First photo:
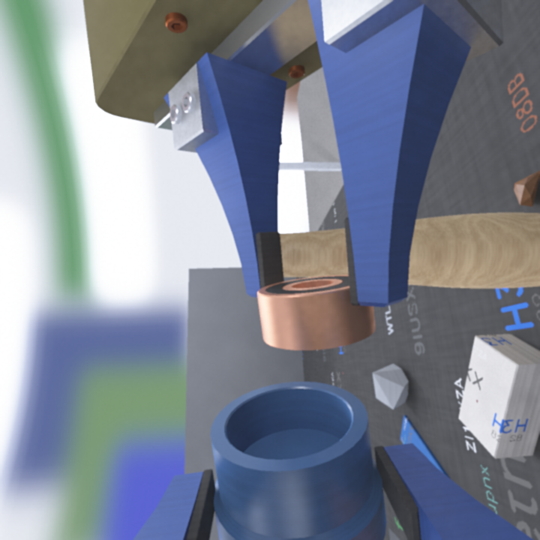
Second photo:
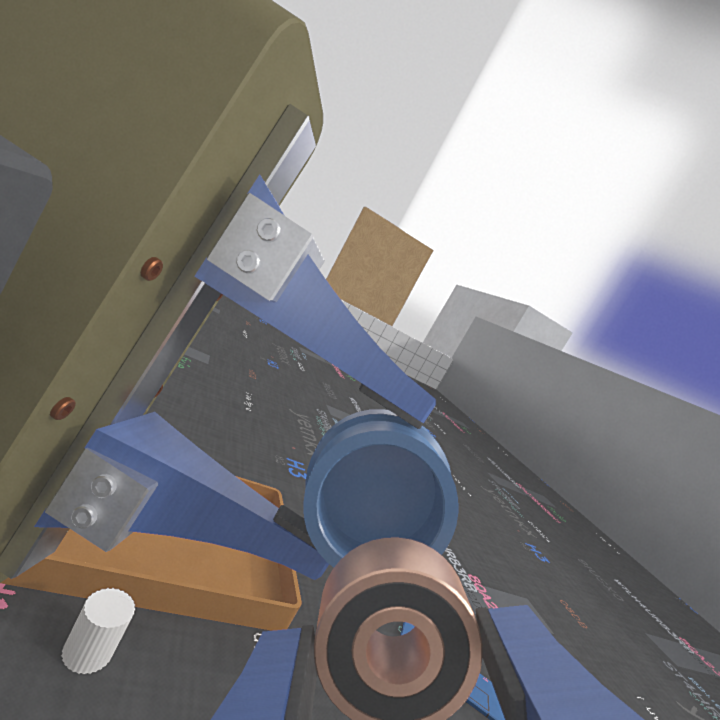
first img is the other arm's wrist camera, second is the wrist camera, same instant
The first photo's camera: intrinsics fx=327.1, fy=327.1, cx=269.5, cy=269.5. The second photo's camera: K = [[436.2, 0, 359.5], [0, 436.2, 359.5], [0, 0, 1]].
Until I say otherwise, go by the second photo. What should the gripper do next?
Move the grasped ball bearing 13 mm nearer to the camera. Then slide it straight in.
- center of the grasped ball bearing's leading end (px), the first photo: (317, 330)
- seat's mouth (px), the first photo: (287, 416)
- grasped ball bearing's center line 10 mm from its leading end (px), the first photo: (313, 290)
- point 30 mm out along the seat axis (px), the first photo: (270, 282)
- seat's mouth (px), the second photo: (380, 507)
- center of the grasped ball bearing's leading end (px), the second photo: (393, 609)
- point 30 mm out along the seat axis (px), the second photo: (388, 580)
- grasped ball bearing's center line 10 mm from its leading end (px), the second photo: (397, 646)
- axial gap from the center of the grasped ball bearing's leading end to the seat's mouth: 16 mm
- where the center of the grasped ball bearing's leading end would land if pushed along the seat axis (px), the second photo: (388, 566)
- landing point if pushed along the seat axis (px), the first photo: (325, 392)
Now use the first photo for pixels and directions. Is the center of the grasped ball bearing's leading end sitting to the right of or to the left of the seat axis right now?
right
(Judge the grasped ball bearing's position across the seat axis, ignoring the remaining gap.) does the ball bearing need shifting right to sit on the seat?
no
